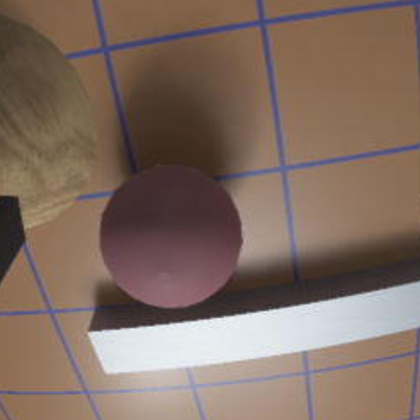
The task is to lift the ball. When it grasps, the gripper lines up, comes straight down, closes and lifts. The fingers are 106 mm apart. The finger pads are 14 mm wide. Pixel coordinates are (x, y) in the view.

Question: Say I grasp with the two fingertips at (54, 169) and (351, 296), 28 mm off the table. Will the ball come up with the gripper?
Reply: Yes.
